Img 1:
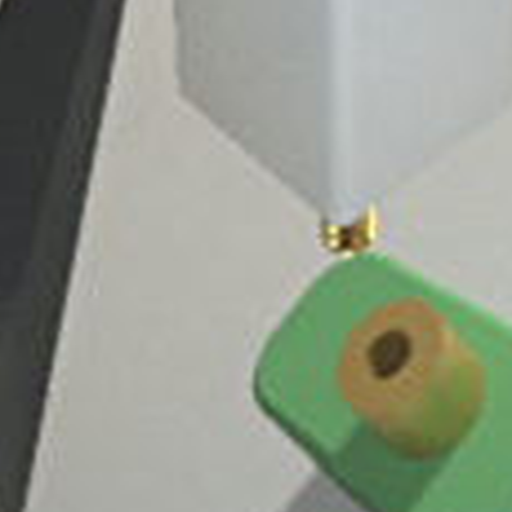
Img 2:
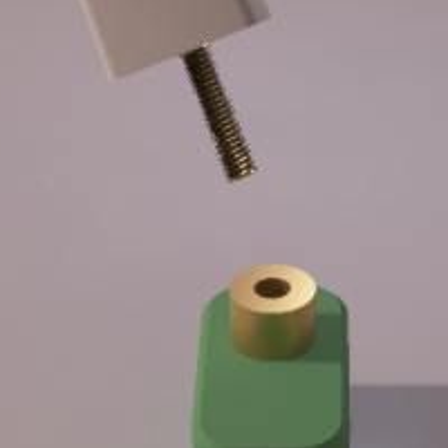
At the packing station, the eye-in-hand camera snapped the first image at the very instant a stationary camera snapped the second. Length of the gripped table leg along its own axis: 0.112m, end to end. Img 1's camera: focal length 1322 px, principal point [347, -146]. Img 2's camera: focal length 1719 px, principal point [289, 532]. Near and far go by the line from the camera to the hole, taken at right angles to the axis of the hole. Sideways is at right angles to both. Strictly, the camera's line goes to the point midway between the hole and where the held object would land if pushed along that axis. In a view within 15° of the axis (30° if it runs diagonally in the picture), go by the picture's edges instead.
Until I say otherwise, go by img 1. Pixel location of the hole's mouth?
[388, 353]
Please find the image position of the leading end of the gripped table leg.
[347, 235]
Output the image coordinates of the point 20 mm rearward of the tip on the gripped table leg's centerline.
[347, 105]
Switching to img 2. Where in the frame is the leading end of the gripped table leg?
[242, 176]
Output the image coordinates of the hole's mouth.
[272, 288]
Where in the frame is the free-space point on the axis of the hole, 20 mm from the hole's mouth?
[270, 186]
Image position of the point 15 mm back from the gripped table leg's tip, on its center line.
[209, 90]
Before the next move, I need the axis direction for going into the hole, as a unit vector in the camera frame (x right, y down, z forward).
[0.01, 0.75, 0.67]
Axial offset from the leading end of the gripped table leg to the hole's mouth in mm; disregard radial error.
19.3 mm
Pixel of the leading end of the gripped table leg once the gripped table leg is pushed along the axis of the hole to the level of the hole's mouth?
[245, 275]
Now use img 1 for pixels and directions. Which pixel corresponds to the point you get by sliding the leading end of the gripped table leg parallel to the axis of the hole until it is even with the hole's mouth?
[434, 334]
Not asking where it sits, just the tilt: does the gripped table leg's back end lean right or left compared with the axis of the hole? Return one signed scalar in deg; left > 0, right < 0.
-25
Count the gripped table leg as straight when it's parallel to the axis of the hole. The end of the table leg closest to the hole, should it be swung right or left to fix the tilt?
It should be swung right.
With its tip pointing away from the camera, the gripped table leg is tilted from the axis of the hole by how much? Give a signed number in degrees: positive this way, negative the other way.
20
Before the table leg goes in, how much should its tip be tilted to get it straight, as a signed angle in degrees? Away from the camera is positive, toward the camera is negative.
-20°
